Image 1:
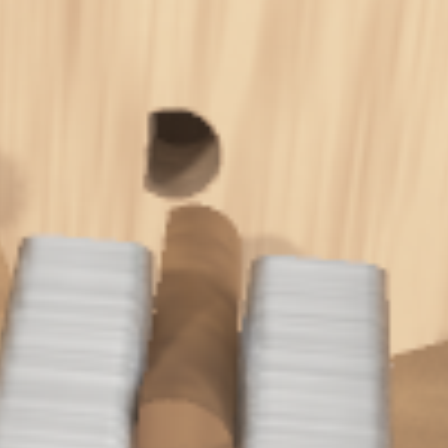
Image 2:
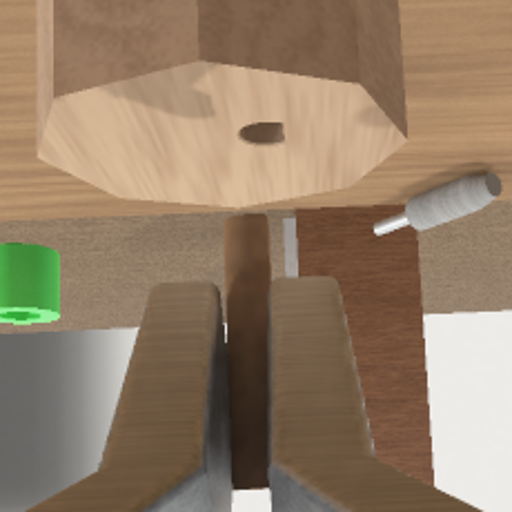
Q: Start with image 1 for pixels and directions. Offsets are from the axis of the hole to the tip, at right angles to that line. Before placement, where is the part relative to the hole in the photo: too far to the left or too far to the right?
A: It's too far to the right.
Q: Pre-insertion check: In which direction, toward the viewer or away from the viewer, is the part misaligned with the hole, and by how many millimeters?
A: Away from the viewer, 2.8 mm
